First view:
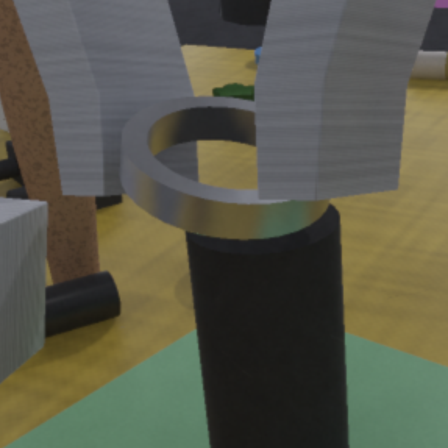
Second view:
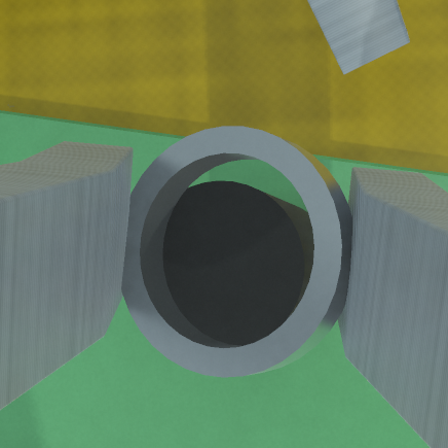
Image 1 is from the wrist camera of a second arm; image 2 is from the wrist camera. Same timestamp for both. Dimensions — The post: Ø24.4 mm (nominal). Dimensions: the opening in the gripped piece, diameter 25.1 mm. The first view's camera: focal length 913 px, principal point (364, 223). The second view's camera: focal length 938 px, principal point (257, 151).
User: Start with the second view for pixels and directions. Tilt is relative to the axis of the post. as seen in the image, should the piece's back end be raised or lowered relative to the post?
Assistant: it should be lowered.
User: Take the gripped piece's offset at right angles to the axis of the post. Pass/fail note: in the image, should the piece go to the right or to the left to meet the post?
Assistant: To the left
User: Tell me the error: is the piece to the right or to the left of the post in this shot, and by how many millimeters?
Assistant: To the right, 5 millimeters
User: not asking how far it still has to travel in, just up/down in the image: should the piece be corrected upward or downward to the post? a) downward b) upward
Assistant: a
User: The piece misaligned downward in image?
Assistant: No
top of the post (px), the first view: (263, 220)
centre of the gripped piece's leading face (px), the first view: (227, 180)
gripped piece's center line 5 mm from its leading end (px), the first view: (231, 152)
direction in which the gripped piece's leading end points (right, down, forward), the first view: [-0.19, 0.83, 0.53]
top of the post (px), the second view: (219, 265)
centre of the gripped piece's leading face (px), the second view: (243, 251)
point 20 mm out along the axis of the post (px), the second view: (187, 267)
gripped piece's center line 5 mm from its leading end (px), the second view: (227, 249)
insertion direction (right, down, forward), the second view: [0.16, 0.11, 0.98]
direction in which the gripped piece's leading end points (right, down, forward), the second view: [0.41, 0.14, 0.90]
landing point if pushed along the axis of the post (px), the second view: (251, 251)
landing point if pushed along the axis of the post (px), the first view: (231, 220)
